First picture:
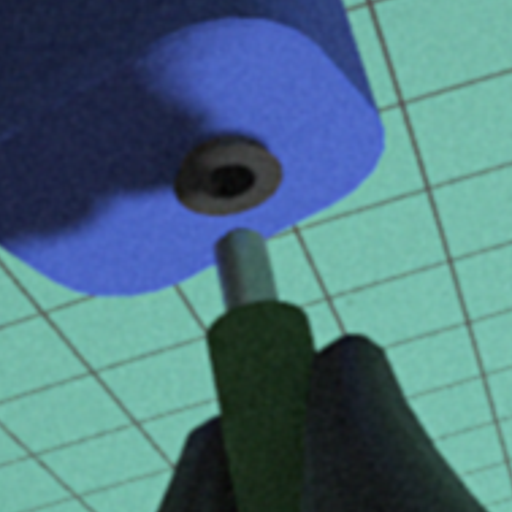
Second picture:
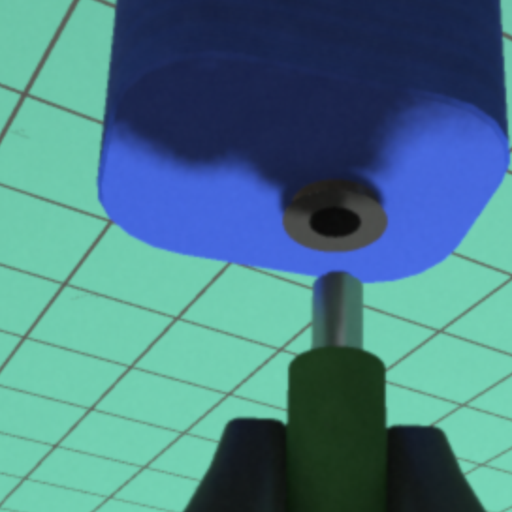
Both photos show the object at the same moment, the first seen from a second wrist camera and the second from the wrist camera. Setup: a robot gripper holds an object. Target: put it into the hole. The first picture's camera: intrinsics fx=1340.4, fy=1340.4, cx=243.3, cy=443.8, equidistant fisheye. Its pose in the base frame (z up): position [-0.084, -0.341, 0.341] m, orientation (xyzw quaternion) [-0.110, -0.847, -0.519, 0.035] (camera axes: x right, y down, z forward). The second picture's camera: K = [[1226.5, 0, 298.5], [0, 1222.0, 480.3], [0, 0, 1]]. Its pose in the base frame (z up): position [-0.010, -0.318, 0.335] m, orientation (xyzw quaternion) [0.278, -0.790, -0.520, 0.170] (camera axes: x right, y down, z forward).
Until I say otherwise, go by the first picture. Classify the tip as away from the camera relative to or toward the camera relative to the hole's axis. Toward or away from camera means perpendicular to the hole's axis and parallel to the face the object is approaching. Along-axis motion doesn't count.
toward

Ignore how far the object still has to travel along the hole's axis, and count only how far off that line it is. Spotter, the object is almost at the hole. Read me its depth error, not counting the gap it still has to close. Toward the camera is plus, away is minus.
+1.0 mm
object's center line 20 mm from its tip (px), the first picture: (274, 410)
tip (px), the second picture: (337, 280)
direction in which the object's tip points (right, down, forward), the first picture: [-0.17, -0.87, 0.46]
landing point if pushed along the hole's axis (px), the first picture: (224, 176)
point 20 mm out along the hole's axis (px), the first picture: (263, 341)
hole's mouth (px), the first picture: (228, 181)
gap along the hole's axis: 8.3 mm
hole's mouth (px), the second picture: (335, 222)
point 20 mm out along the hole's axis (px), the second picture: (333, 380)
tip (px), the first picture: (237, 239)
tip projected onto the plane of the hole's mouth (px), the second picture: (338, 217)

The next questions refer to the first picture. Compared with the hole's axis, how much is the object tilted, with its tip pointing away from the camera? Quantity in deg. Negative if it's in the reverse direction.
0
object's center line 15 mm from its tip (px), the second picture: (336, 404)
